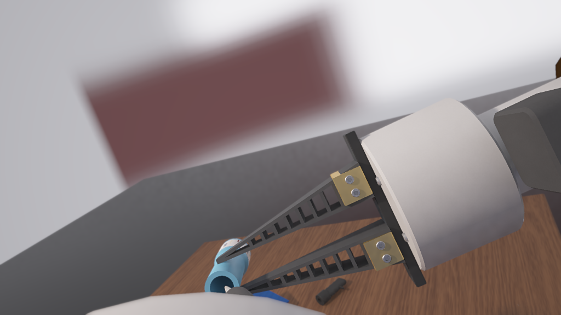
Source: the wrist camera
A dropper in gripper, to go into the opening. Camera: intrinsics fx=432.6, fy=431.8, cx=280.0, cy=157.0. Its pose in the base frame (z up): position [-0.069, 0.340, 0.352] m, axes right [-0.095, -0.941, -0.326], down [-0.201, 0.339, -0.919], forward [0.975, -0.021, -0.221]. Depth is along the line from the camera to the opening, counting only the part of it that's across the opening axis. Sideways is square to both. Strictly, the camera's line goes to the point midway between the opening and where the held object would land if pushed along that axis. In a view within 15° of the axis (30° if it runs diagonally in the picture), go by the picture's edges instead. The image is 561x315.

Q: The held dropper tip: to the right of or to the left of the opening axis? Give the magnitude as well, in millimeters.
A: 2.0 mm right

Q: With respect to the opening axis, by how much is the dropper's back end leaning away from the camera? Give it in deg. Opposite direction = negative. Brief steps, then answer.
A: Tip at [226, 287]
20 mm back along its center line: [230, 292]
If it were straight, that would be at [221, 299]
The difference has a component of 9.0 px nearer to the camera
At about 2.08 px/mm, that's 9.0 / 2.08 = 4.3 mm
Its back end leans asin(4.3 / 20) = 12° that way, so its tip points further from the camera
Answer: -12

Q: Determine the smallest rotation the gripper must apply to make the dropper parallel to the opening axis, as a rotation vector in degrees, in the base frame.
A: [-3, -4, -14]

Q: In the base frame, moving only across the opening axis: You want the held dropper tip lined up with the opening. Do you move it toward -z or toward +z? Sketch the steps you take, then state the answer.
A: Move to the right ≈ -2.0 mm, along [-0.14, -0.76, -0.63]
Move further from the camera ≈ 4.9 mm, along [-0.17, 0.65, -0.74]
z: -2.0 × -0.63 + 4.9 × -0.74 = -2.4 mm
Answer: -z

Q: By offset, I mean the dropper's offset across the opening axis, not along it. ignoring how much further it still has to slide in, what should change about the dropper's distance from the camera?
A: make it farther

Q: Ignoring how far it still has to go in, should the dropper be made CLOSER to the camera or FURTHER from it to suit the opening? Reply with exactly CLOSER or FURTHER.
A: FURTHER

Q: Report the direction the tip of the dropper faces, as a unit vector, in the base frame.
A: [0.93, 0.24, -0.29]

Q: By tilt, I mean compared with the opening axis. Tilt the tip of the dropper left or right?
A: Right

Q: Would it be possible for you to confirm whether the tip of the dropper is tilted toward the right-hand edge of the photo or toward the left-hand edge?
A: It is tilted toward the left-hand edge.

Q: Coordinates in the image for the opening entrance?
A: [221, 287]

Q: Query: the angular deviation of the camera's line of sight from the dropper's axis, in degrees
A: 9

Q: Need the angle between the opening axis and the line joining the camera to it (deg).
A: 17

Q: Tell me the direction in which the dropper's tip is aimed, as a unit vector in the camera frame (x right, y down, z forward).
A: [-0.22, 0.16, 0.96]

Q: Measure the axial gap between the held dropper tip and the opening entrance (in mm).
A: 12.4

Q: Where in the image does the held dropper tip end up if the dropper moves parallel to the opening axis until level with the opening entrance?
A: [228, 280]
